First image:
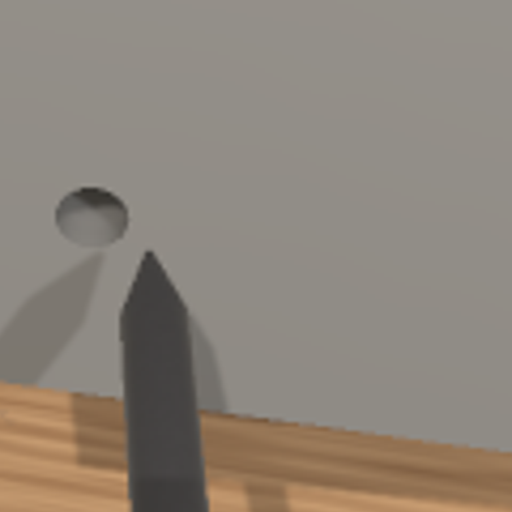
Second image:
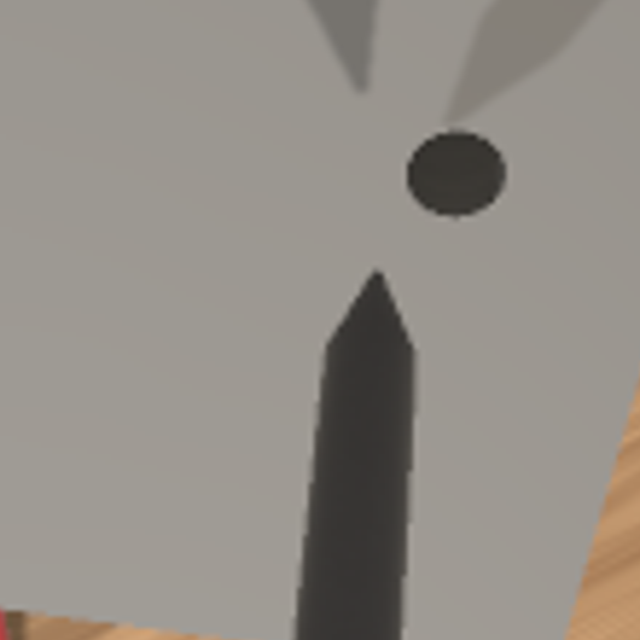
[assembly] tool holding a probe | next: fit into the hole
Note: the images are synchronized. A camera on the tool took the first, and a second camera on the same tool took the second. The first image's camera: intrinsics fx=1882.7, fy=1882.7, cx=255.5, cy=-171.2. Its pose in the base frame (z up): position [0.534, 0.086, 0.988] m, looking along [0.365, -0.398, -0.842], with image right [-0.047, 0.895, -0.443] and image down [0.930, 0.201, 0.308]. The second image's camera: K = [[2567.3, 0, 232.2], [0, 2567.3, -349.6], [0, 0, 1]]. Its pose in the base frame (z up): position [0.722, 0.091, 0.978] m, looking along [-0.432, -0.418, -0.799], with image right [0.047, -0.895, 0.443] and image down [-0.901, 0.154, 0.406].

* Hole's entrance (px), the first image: (92, 218)
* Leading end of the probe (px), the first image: (149, 254)
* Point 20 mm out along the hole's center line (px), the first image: (70, 379)
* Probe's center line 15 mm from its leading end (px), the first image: (159, 380)
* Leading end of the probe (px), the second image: (377, 276)
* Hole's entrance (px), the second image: (456, 174)
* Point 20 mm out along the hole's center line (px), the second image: (486, 378)
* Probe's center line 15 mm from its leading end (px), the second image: (363, 441)
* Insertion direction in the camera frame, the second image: [0.00, -0.37, 0.93]
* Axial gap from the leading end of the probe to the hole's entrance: 7.6 mm
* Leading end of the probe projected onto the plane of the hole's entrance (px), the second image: (370, 203)
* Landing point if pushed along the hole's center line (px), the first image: (154, 197)

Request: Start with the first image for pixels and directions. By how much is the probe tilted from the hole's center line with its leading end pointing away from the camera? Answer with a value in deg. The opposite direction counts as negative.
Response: 0.8

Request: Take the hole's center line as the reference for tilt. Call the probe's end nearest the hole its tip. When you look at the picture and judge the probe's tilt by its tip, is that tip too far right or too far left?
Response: The tip is too far left.

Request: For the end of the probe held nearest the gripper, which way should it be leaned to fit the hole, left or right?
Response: left

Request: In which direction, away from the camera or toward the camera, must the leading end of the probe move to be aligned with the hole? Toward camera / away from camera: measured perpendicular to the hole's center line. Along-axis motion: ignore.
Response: Away

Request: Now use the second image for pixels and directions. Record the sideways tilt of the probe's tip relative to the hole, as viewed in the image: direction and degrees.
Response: Right, 6.0°

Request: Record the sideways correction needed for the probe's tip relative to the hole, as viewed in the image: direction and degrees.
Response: Left, 6.0°
